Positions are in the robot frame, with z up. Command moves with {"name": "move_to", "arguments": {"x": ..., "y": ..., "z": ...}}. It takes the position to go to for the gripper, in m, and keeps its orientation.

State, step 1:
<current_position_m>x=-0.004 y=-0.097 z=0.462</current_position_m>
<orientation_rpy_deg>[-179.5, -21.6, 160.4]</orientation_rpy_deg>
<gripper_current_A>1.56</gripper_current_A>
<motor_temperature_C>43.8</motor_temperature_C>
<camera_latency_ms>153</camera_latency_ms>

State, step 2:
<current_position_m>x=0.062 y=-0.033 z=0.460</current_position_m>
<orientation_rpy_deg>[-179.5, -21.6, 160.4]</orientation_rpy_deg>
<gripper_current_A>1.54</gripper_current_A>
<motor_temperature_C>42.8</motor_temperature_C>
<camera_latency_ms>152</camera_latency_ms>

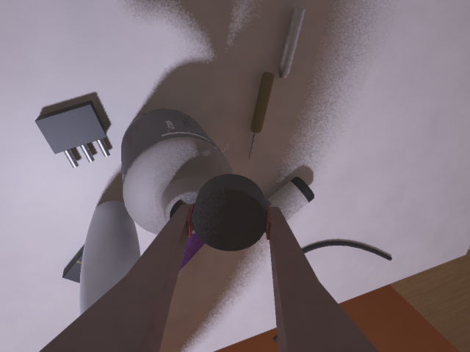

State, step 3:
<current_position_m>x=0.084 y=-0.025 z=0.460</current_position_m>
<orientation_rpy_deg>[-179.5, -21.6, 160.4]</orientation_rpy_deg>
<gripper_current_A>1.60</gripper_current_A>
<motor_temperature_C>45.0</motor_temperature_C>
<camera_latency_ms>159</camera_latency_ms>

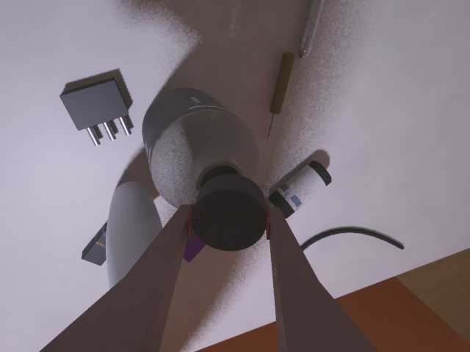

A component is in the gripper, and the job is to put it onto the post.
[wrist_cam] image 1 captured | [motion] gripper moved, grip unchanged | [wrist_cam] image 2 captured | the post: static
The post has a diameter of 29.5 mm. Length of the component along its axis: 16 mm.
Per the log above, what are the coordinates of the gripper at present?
x=0.084 y=-0.025 z=0.460
